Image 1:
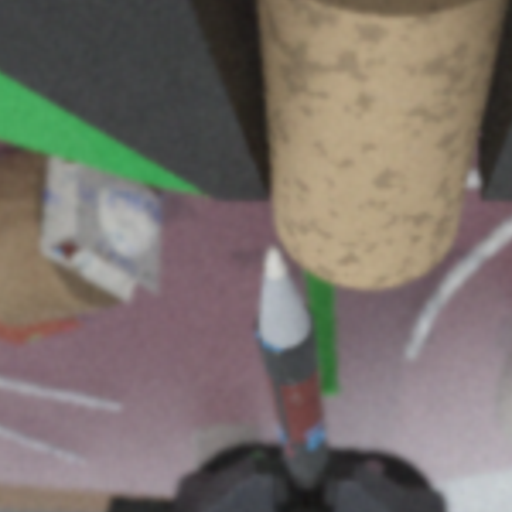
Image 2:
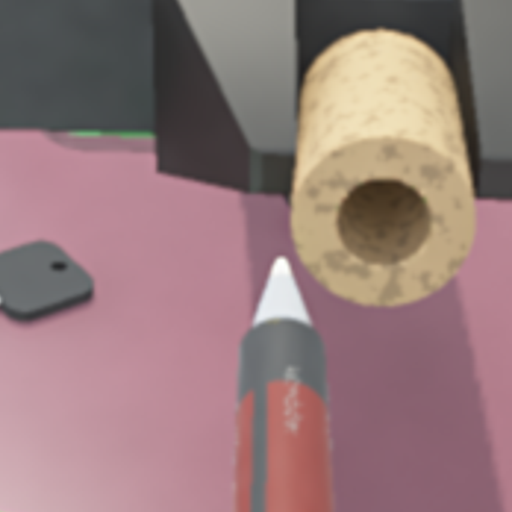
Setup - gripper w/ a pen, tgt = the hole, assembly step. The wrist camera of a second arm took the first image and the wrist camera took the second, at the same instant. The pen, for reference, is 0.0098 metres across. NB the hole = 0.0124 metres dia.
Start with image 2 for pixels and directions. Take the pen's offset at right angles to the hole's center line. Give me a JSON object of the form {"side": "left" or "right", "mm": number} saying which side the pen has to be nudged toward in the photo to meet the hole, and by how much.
{"side": "right", "mm": 12.9}

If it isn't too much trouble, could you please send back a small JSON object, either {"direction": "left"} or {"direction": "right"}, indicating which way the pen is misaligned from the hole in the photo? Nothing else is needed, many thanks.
{"direction": "left"}

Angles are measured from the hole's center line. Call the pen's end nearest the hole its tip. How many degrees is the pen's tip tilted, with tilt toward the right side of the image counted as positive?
-2°

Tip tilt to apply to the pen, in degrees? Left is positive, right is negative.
-2°
